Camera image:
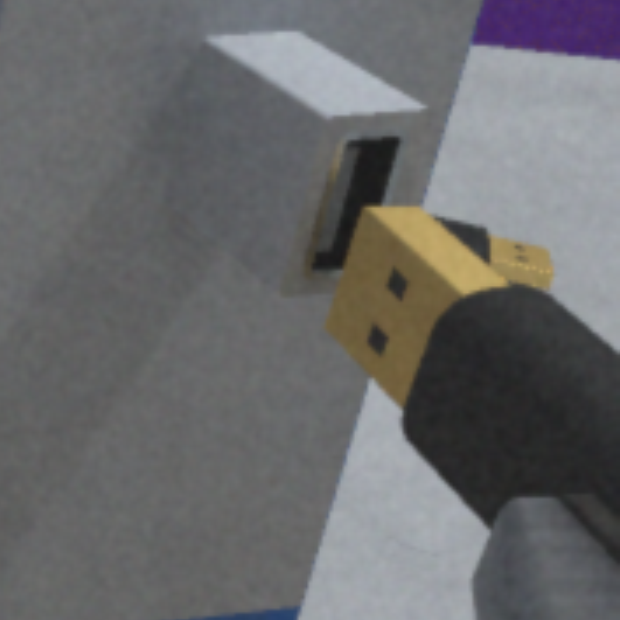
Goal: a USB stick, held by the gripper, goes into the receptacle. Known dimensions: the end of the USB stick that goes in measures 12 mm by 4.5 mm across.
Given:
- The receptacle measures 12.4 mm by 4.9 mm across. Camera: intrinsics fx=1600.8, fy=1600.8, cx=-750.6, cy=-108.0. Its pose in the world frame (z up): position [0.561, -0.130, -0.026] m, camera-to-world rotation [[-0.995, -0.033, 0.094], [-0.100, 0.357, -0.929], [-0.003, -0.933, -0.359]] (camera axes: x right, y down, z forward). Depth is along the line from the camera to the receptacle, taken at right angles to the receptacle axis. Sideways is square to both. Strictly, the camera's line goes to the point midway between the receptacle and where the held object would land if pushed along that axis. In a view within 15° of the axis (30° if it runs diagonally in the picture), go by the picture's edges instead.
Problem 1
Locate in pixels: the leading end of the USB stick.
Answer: (369, 266)
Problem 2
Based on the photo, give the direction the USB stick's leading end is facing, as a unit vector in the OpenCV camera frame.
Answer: [0.00, -0.40, 0.92]
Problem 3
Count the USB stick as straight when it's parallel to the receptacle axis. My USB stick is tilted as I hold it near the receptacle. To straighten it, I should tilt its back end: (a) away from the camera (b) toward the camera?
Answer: a
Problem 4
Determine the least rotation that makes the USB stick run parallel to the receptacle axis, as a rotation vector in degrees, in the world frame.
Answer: [2, 1, 8]
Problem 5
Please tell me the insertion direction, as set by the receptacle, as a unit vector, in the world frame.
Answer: [0.23, -0.97, 0.00]
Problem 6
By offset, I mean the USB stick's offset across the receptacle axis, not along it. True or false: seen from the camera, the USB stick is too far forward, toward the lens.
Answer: False
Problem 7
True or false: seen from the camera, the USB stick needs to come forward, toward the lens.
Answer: True
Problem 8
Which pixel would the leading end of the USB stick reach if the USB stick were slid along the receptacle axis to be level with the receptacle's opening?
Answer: (342, 247)
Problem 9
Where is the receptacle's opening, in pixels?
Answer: (354, 205)
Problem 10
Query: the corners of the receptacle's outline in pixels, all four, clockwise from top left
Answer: (345, 139), (401, 135), (363, 268), (309, 272)
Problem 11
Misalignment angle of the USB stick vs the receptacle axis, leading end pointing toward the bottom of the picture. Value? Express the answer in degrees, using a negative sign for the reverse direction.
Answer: -6.5
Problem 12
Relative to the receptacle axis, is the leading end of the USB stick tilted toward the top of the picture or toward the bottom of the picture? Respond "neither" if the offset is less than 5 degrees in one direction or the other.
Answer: up
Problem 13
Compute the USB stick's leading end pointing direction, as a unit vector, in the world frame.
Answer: [0.10, -0.99, 0.04]
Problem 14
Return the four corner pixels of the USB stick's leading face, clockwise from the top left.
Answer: (361, 203), (419, 203), (376, 327), (320, 327)
